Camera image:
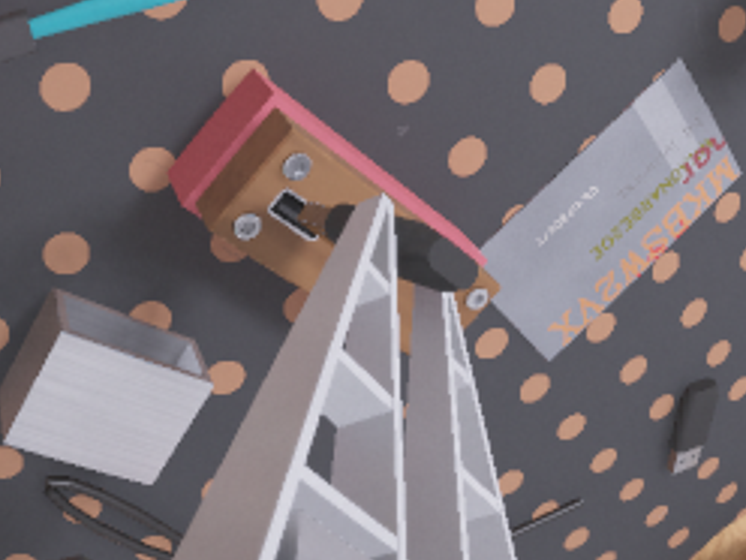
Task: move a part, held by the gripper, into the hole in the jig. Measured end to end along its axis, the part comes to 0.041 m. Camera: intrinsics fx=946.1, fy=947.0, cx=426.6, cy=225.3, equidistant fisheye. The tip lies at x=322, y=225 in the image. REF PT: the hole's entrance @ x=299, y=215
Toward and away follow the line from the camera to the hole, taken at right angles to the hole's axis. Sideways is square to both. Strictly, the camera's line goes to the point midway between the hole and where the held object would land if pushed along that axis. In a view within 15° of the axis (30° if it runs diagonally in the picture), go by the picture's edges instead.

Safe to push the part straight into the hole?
No. Tilt the part's tail end 19.5 degrees to the left and 7.1 degrees further from the camera, pivoting on its tip. Shift the part 2 mm to the left and 1 mm further from the camera. Then push it straight in.
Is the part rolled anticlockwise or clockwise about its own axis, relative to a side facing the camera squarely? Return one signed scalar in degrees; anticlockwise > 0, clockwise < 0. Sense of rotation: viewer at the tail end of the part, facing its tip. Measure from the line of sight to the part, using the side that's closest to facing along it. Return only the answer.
-17.6
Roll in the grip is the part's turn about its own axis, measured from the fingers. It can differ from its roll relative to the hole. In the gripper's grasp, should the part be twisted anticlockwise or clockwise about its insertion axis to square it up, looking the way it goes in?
Clockwise
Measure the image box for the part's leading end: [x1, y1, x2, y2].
[295, 200, 348, 250]
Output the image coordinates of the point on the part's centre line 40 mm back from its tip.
x=451, y=263
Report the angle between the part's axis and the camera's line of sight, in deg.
33.3 degrees
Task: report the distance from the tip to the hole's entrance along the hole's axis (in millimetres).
9 mm
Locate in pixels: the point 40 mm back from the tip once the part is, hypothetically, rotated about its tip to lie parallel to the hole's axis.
x=404, y=336
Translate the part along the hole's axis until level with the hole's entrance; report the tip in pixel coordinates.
x=308, y=206
